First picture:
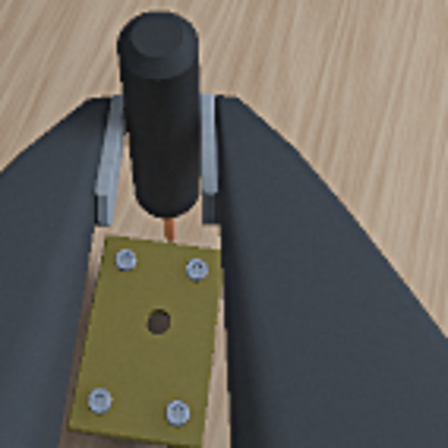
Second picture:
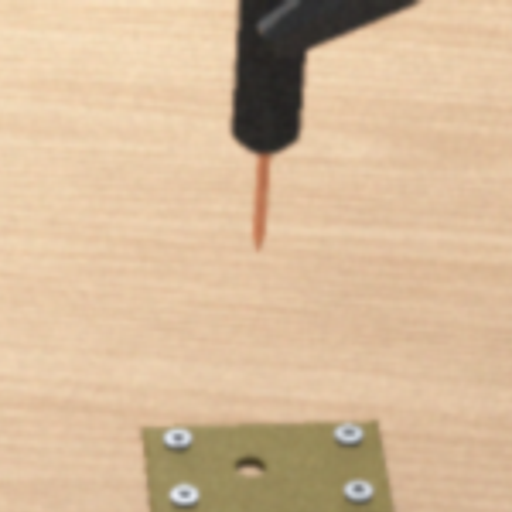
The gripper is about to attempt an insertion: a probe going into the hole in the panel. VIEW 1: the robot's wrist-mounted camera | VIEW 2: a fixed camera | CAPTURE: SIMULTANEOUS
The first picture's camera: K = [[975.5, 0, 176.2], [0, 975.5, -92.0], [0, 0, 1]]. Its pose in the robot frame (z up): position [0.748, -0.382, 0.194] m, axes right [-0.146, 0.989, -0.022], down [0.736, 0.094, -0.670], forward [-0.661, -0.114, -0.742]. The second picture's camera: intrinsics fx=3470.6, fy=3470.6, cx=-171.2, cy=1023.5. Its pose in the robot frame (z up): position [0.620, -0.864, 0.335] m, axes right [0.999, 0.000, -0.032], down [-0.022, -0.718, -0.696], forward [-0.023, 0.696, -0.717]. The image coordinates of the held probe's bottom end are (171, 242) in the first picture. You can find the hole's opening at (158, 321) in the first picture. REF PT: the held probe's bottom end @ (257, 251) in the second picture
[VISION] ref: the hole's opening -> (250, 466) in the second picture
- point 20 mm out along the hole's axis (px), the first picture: (154, 284)
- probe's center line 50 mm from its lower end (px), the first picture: (161, 91)
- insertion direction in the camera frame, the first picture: [0.02, 0.67, 0.74]
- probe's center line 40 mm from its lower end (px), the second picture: (273, 22)
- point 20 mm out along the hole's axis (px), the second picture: (257, 364)
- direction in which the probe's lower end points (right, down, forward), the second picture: [0.03, 0.69, 0.72]
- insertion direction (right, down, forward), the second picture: [0.03, 0.70, 0.72]
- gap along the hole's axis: 39 mm
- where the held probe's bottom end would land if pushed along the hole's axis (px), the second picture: (244, 452)
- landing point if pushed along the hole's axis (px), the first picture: (175, 320)
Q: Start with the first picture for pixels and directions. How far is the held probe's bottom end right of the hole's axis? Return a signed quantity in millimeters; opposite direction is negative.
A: 4
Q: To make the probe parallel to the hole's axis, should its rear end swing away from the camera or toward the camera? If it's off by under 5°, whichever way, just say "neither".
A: neither
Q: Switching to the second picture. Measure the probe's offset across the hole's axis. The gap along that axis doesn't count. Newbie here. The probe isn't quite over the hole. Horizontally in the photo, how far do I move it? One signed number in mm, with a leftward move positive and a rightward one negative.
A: -1 mm
